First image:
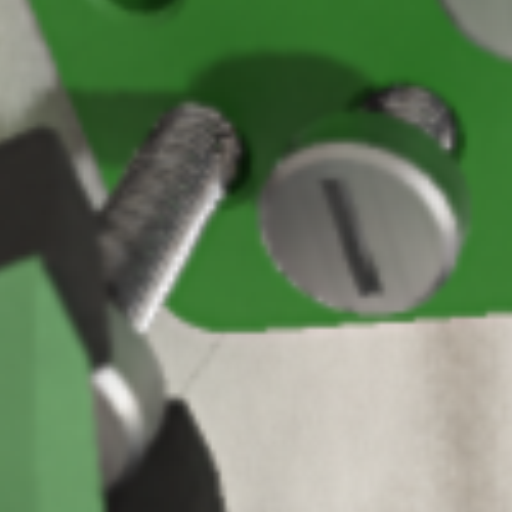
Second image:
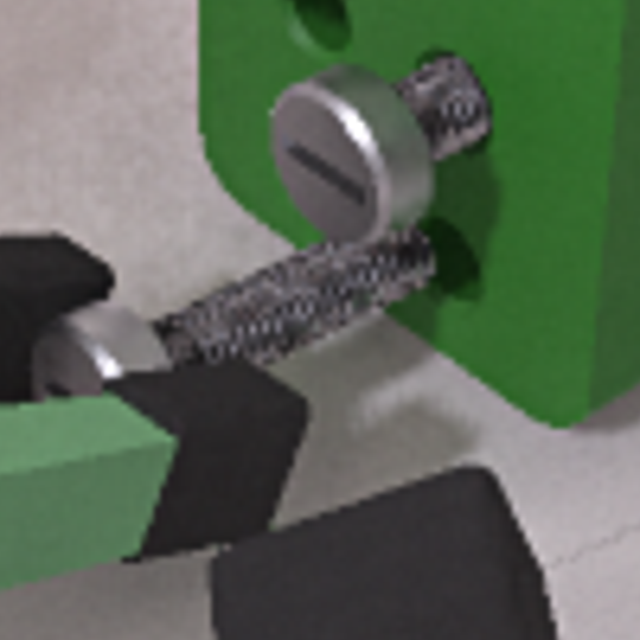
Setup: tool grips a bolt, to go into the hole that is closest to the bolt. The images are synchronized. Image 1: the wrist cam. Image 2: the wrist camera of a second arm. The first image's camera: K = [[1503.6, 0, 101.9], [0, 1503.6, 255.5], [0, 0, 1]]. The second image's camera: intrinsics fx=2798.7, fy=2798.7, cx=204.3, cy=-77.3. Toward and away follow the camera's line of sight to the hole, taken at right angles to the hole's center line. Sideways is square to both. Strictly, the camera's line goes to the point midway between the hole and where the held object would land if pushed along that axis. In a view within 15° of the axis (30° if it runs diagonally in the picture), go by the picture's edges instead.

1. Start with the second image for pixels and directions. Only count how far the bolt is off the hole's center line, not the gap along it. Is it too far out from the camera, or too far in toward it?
Too far out from the camera, 1.0 mm.

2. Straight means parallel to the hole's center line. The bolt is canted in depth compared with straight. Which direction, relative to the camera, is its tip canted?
Away from the camera

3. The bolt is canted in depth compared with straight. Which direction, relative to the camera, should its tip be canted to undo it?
Toward the camera

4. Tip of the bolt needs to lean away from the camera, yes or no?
No

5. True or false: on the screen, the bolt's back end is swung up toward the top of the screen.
True

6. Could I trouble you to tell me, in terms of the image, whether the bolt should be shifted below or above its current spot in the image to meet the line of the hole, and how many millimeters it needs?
Below, 3.1 mm
